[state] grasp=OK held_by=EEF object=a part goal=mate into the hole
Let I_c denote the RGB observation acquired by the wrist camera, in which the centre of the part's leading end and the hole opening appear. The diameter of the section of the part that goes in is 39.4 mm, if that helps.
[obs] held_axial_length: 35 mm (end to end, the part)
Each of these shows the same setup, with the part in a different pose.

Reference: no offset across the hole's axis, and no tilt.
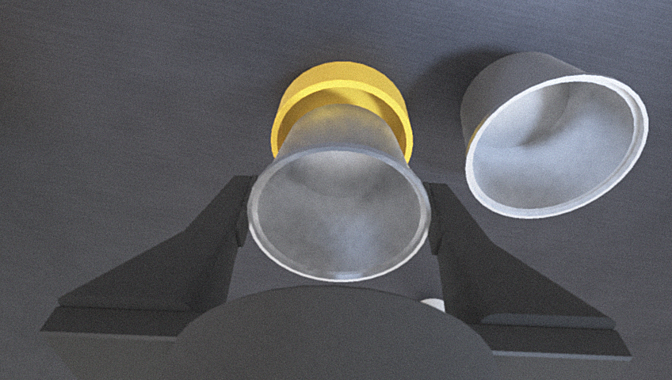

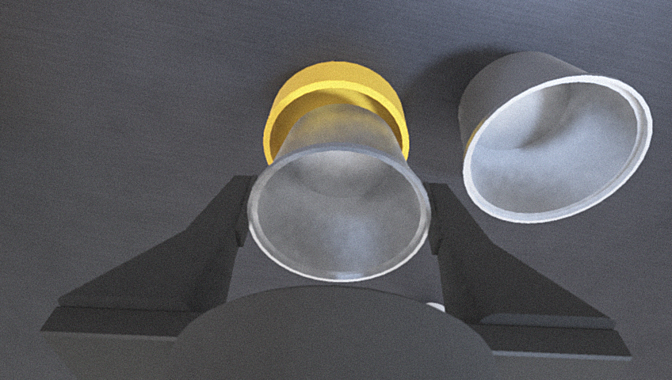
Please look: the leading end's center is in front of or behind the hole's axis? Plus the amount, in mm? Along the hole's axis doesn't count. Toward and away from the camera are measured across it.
Behind, 1.4 mm
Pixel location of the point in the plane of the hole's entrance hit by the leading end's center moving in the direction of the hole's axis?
(341, 153)
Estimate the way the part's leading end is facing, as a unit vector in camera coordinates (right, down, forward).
[0.03, -0.62, 0.78]

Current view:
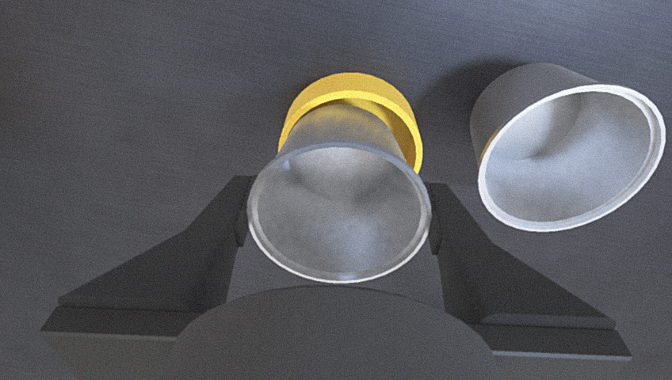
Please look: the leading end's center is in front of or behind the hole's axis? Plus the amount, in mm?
In front, 1.2 mm
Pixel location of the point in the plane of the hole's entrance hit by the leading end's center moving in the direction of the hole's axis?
(341, 156)
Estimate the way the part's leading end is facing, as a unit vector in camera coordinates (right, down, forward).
[0.03, -0.59, 0.80]
